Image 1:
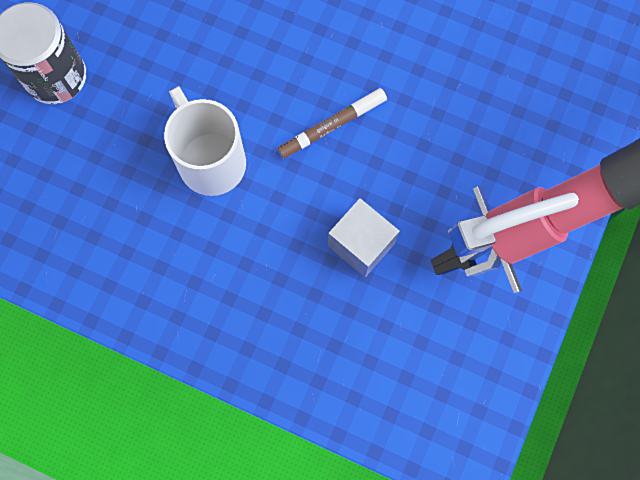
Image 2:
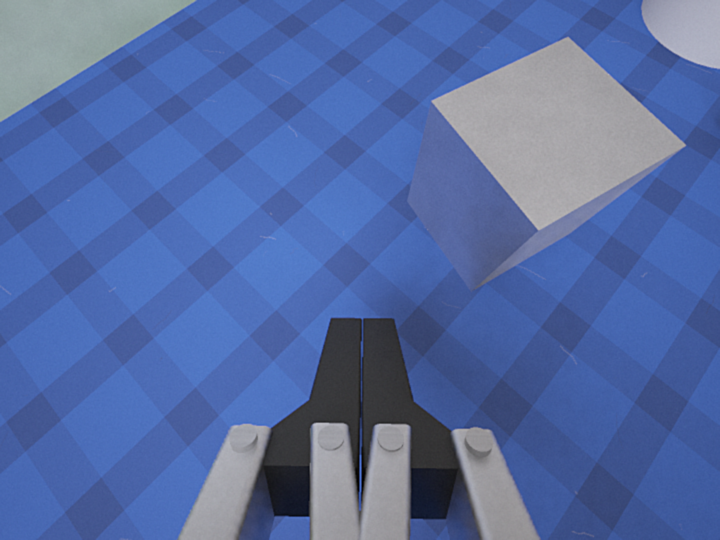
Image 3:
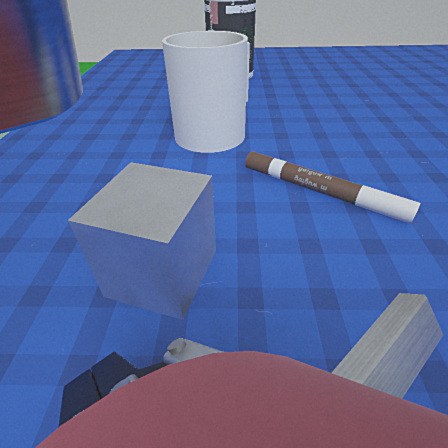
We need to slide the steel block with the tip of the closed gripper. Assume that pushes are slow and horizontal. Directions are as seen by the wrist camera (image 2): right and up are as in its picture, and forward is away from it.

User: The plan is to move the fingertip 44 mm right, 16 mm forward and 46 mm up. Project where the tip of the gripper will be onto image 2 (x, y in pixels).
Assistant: (494, 193)

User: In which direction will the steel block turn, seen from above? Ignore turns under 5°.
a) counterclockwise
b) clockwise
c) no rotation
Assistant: c

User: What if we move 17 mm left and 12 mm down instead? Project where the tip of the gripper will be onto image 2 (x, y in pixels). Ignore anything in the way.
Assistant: (303, 381)

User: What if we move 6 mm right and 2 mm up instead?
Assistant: (384, 333)

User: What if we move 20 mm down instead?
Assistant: (362, 410)

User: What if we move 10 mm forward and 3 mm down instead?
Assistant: (361, 344)
